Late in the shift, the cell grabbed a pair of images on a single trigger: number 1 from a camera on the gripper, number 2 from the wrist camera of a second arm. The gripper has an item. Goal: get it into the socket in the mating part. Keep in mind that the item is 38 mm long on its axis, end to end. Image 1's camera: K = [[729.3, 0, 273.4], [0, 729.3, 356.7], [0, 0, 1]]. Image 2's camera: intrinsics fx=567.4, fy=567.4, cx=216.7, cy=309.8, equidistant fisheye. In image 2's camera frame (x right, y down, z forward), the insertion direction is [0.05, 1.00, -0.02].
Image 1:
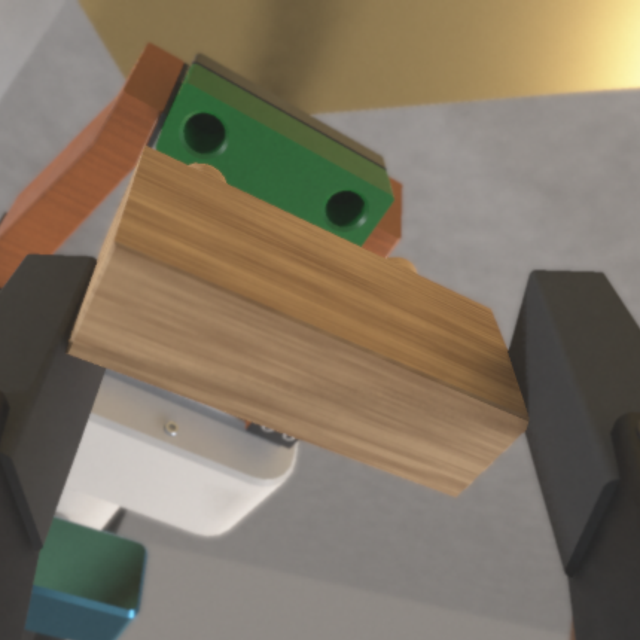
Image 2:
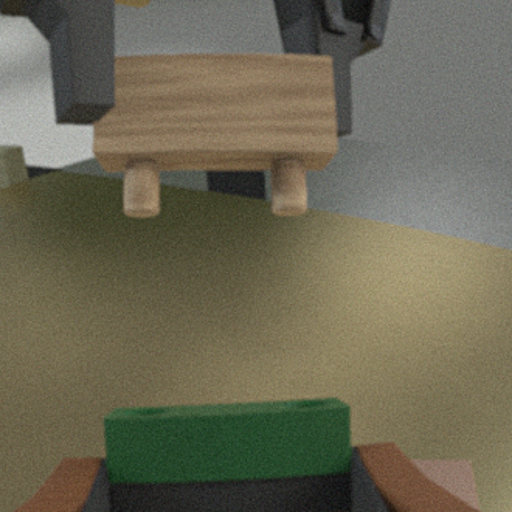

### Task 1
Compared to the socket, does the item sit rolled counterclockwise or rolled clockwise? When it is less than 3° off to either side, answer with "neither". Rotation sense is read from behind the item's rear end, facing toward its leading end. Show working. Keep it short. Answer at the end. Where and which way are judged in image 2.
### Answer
Across its leading end, its midline runs from (124, 214) to (306, 213)
Matched to the socket, that would run from (125, 215) to (306, 213)
So it's rolled about 1° counterclockwise
Answer: neither
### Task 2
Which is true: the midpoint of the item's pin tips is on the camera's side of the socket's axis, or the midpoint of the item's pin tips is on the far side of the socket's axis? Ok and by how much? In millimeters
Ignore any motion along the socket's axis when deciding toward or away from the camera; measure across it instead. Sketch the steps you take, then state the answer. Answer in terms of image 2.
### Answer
Image 2: leading end at (215, 213), socket at (226, 408)
Image 1: leading end at (300, 233), socket at (277, 174)
Let g be the gap along the axis, d the offset away from image 2's camera, and s the offset to the right in image 2
s ≈ -0.3 mm
In image 2 it looks 46.2 mm out along the axis: 0.99 g + 0.15 d = 46.2
In image 1 it looks 9.3 mm out along the axis: 0.4 g - 0.82 d + 0.41 s = 9.3
Solving: g = 45.1 mm, d = 10.5 mm
Answer: 10.5 mm to the far side
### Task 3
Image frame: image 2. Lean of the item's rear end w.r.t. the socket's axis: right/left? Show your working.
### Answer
Leading end at (215, 213)
30 mm back along its center line: (214, 97)
If it were straight, that would be at (209, 97)
The difference has a component of 4.5 px right
At about 4.0 px/mm, that's 4.5 / 4.0 = 1.1 mm
Its rear end leans asin(1.1 / 30) = 2° that way, so its leading end points left
Answer: right
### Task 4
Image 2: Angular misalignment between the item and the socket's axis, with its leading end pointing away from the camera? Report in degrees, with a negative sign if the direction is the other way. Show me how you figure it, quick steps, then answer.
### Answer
If it were straight, the item would be seen about 101° from end-on
It's seen about 100° from end-on
Its rear end leans 101 - 100 = 1° towards the camera, so its leading end points away from the camera
Answer: 1
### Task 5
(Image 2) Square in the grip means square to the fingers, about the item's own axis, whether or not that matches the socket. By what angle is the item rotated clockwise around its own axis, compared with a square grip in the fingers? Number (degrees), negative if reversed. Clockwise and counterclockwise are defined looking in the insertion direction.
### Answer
28
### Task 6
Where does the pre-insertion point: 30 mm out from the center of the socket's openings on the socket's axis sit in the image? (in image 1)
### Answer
(274, 238)
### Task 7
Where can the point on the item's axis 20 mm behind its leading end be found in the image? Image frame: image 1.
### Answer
(304, 303)
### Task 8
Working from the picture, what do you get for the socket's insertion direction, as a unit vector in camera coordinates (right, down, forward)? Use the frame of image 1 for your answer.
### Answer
[0.02, -0.61, 0.79]
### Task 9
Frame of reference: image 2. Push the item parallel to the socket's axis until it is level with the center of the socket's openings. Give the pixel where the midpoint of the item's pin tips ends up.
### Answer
(224, 402)
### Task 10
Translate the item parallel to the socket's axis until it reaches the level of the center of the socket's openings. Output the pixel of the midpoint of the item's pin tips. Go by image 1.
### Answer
(298, 133)
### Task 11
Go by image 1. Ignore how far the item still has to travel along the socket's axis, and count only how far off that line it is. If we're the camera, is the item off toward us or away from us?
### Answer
toward us
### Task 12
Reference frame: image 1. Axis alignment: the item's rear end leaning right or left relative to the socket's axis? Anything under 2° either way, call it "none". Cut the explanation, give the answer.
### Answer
none
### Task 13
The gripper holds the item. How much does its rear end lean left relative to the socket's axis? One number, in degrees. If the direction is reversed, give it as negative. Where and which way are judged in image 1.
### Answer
-1
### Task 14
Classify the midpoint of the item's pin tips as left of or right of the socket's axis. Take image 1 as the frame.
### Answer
right
